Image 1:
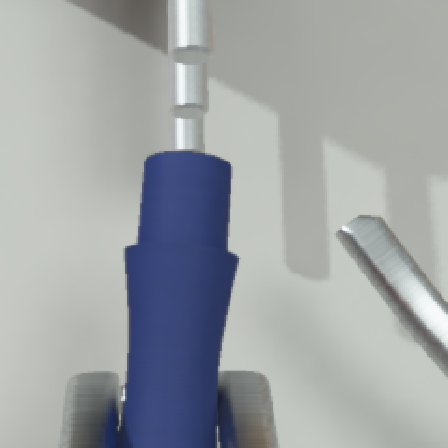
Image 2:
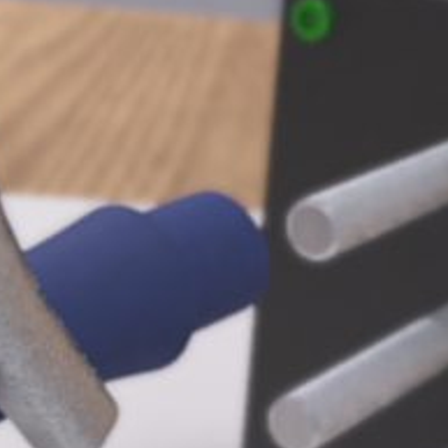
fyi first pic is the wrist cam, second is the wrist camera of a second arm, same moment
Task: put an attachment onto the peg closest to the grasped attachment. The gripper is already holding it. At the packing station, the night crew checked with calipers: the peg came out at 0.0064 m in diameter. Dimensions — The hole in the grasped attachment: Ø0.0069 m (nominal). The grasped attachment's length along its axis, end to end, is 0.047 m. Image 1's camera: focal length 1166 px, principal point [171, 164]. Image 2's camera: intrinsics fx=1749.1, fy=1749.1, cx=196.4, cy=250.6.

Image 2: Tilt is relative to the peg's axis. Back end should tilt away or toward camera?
toward
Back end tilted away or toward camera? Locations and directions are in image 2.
away
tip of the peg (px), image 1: [191, 58]
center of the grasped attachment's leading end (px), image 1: [188, 162]
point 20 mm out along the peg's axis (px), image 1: [193, 192]
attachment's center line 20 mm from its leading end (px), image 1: [177, 308]
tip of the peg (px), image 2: [311, 230]
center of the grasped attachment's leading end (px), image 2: [218, 251]
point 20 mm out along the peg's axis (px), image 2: [201, 277]
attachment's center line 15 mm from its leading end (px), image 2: [112, 295]
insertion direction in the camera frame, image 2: [0.56, -0.22, 0.80]
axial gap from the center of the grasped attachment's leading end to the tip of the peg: 0.0162 m
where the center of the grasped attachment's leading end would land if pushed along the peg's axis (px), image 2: [306, 216]
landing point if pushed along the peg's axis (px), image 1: [186, 54]
